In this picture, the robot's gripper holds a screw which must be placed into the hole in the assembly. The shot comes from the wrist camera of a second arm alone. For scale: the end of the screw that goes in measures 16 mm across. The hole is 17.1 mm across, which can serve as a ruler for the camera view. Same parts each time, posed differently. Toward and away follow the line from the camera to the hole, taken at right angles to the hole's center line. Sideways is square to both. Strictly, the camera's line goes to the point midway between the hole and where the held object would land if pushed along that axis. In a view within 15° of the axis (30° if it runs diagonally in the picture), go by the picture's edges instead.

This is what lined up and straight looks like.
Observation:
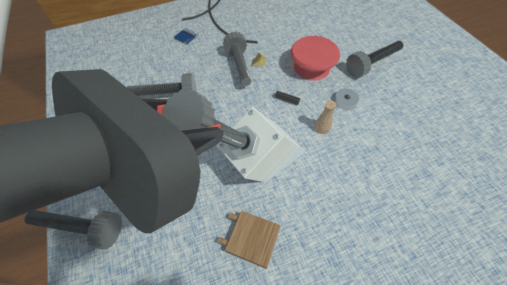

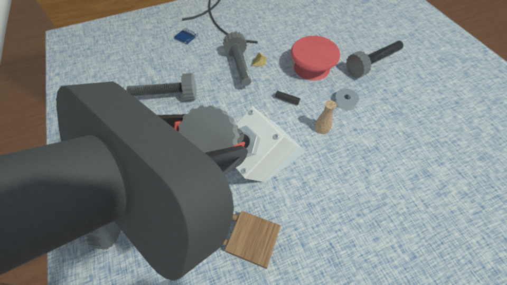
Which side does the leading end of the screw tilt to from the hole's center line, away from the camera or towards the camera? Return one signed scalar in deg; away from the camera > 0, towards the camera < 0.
19.0

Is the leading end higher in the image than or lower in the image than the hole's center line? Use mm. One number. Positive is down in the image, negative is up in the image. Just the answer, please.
-3

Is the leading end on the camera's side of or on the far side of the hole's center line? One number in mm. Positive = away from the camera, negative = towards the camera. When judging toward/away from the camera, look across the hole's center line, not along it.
-1

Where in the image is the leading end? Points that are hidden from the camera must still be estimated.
(236, 136)

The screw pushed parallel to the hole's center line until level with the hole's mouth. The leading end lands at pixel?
(243, 139)

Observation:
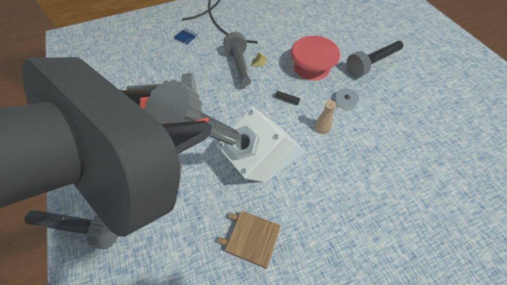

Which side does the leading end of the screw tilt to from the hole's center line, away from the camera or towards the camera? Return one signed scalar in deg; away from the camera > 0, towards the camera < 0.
-0.2

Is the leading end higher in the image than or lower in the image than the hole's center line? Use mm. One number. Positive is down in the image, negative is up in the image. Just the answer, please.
0

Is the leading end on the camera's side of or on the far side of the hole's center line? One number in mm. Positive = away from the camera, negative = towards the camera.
0

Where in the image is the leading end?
(233, 137)

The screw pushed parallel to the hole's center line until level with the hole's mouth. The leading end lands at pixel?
(241, 141)

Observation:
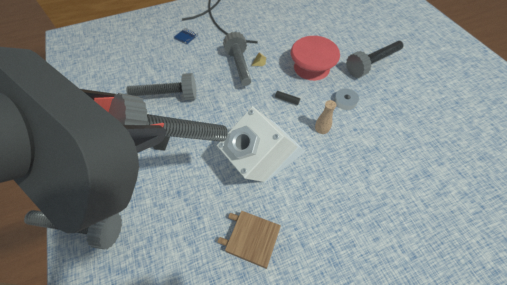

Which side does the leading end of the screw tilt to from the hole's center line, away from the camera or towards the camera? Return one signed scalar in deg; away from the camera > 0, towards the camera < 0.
-17.3

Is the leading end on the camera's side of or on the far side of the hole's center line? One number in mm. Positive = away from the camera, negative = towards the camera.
4

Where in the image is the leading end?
(223, 133)

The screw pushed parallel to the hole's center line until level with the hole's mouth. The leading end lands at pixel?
(238, 140)

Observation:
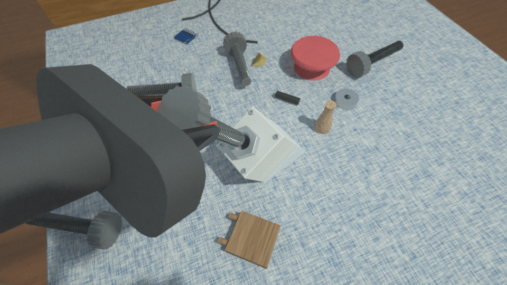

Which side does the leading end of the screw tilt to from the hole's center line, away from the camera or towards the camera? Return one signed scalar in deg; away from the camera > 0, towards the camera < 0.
0.0

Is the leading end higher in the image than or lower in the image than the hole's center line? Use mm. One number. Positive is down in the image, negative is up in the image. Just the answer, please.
-1

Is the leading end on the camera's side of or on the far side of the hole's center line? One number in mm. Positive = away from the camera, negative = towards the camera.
0

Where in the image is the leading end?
(238, 139)

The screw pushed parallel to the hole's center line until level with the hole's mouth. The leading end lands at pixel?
(241, 141)

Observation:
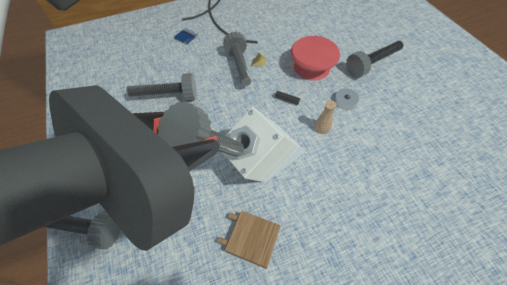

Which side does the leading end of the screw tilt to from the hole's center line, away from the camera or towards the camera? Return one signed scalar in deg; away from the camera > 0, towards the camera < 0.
0.0

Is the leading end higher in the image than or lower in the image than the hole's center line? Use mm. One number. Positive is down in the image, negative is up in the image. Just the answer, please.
9

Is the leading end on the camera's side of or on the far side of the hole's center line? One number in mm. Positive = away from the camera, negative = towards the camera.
0

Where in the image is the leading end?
(237, 149)

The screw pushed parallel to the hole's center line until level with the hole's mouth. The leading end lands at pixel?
(237, 149)

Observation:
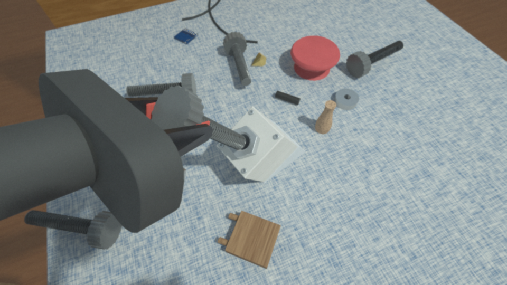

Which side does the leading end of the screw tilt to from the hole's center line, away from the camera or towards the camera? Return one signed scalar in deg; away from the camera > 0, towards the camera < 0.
-5.9

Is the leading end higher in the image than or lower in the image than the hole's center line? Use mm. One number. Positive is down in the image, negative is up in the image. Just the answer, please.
2

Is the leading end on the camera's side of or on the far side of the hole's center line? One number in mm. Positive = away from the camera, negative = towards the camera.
-2

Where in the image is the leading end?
(239, 142)

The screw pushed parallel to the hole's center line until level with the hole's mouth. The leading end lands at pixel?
(242, 143)
